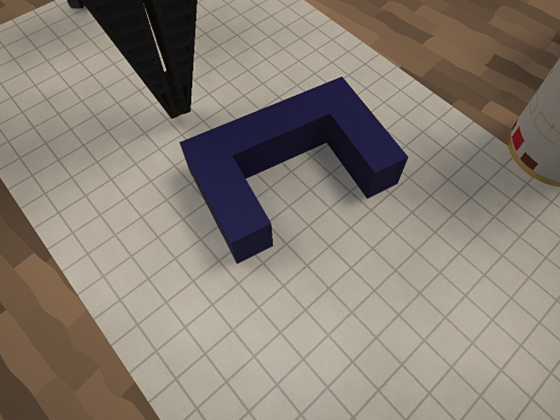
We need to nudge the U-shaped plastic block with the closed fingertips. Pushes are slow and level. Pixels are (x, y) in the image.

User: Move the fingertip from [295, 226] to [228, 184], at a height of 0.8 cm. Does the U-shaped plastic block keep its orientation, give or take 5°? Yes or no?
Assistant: No
